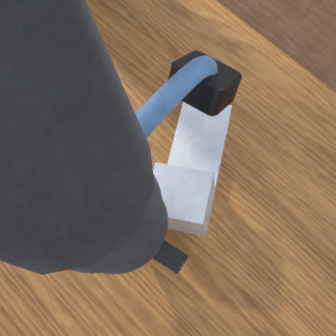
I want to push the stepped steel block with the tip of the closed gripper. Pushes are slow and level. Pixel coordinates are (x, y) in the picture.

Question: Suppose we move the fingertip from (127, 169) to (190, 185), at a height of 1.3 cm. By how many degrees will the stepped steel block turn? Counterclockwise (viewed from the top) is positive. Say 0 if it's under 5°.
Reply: 0
